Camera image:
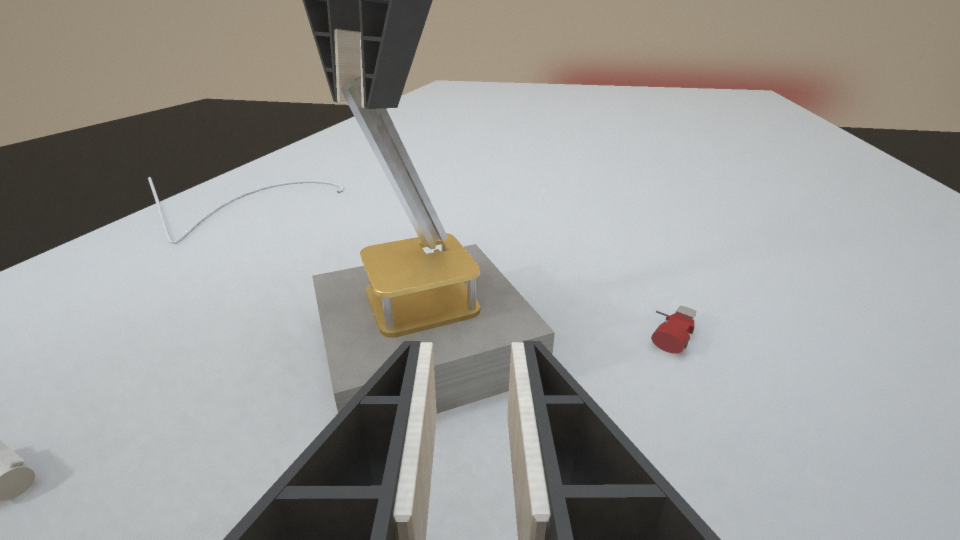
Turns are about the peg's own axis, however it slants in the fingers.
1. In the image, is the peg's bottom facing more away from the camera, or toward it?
Away
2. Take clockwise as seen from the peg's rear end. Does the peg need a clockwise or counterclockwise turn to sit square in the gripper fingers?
Counterclockwise
